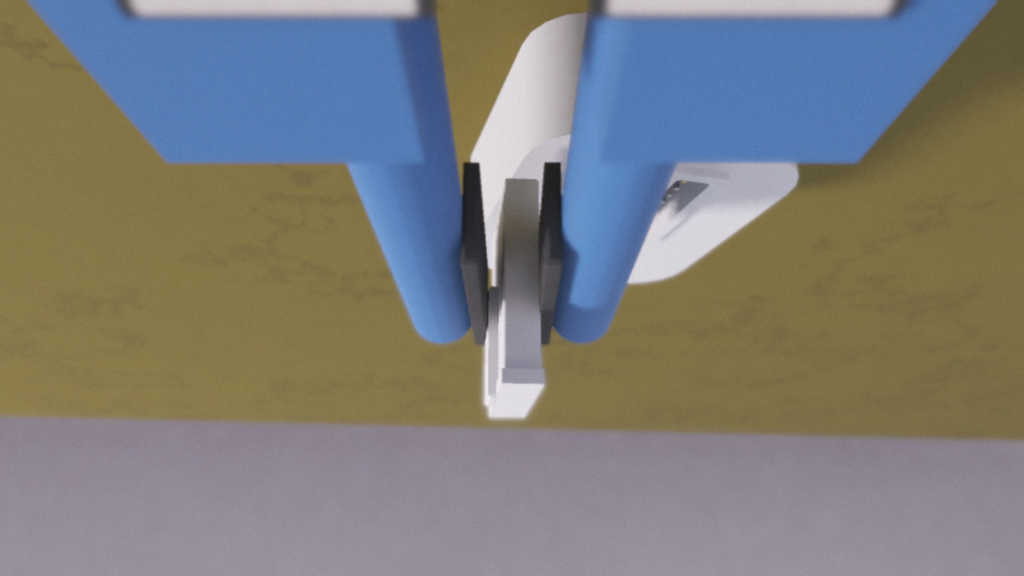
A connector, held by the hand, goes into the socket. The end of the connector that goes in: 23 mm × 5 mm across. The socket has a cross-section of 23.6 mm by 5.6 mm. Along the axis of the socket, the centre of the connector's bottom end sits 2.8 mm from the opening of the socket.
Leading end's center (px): [513, 212]
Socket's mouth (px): [659, 213]
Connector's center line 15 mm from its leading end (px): [514, 304]
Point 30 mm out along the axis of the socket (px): [672, 395]
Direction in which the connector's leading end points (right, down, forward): [0.00, -0.94, 0.33]
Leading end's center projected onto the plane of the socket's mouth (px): [513, 195]
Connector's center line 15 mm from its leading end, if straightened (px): [514, 304]
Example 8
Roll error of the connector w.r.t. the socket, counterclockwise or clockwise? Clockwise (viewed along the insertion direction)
Counterclockwise
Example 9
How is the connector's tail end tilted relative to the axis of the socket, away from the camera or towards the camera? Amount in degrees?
0°
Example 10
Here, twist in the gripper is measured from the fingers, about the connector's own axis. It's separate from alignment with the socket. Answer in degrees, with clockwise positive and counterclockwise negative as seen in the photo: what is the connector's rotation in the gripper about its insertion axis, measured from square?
+5°
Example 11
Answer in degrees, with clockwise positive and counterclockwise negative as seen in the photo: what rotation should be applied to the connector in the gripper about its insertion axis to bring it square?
-5°
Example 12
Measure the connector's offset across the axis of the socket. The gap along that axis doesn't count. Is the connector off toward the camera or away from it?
toward
